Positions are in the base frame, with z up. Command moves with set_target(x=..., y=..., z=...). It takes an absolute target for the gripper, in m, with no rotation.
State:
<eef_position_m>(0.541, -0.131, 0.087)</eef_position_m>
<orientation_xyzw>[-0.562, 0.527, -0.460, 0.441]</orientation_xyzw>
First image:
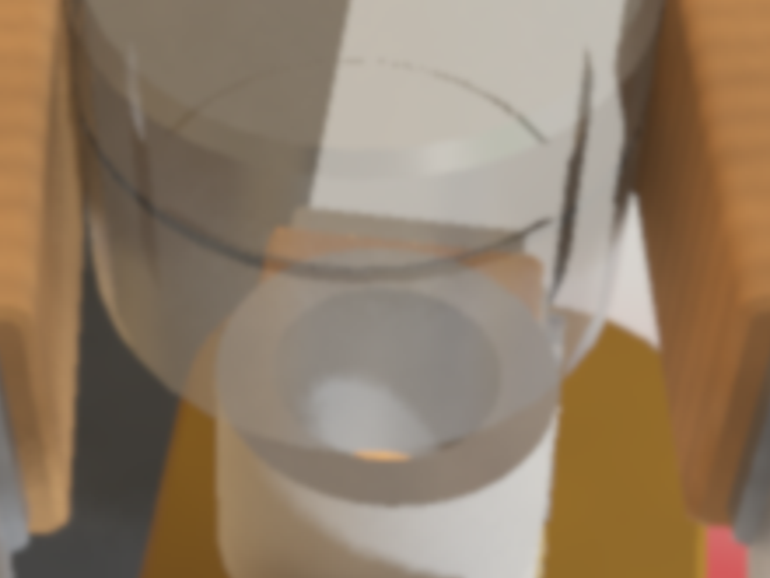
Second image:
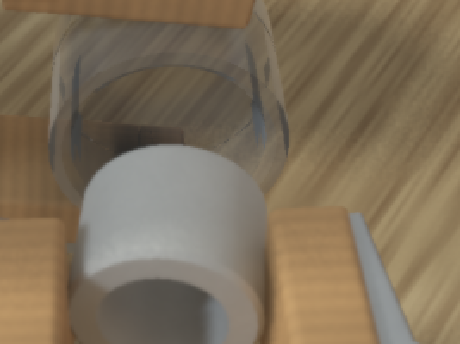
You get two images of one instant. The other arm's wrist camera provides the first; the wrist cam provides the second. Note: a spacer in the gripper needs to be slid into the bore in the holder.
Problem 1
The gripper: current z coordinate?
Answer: 0.087 m

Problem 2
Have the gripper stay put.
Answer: set_target(x=0.541, y=-0.131, z=0.087)
